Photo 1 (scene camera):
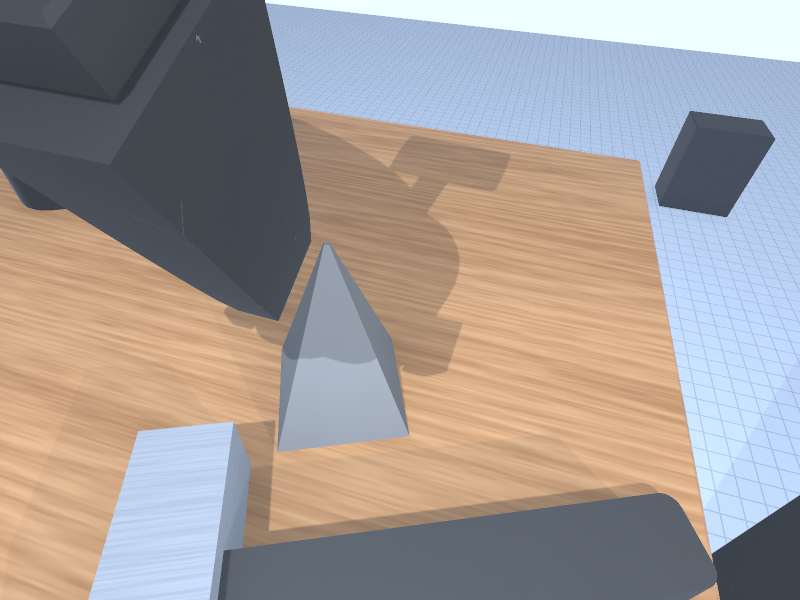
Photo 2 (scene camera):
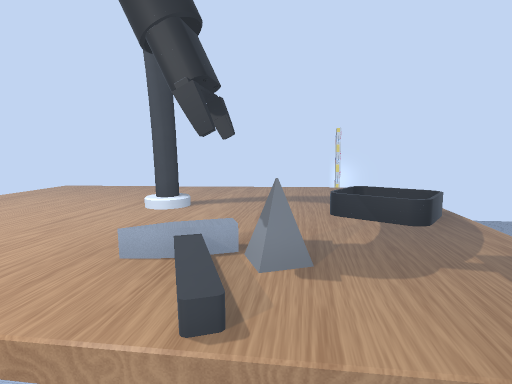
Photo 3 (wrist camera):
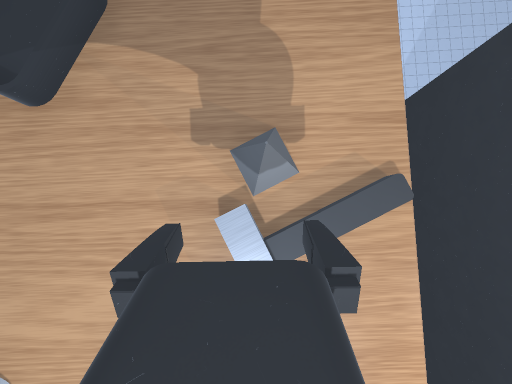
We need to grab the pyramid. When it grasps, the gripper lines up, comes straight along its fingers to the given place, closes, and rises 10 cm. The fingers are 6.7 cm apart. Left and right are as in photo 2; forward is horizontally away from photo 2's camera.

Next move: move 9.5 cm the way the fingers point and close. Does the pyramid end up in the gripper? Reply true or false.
false
